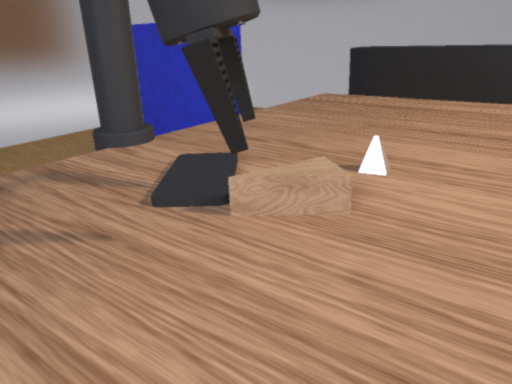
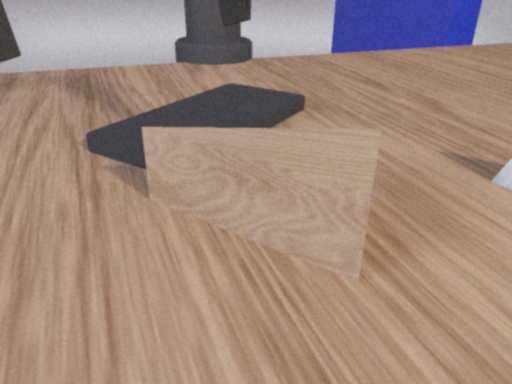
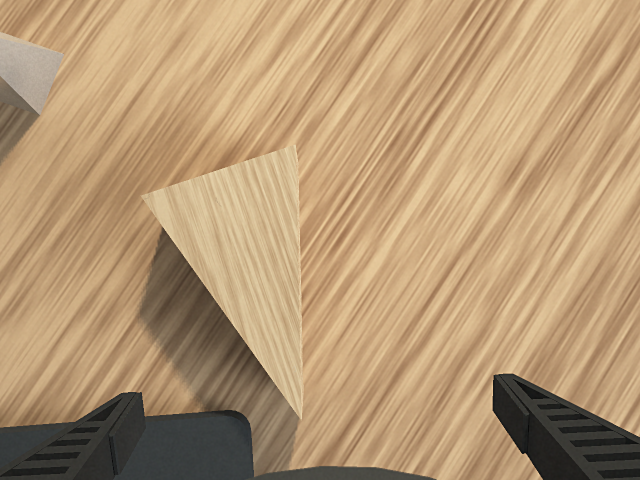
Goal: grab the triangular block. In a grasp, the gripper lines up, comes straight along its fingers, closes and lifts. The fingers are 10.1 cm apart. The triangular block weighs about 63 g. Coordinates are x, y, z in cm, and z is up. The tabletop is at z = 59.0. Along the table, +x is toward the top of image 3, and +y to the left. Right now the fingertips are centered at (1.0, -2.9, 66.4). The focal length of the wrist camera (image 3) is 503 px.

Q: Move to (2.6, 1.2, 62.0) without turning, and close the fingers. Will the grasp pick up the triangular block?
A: Yes.

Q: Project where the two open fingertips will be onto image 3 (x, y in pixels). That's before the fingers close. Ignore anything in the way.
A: (73, 334) and (341, 321)
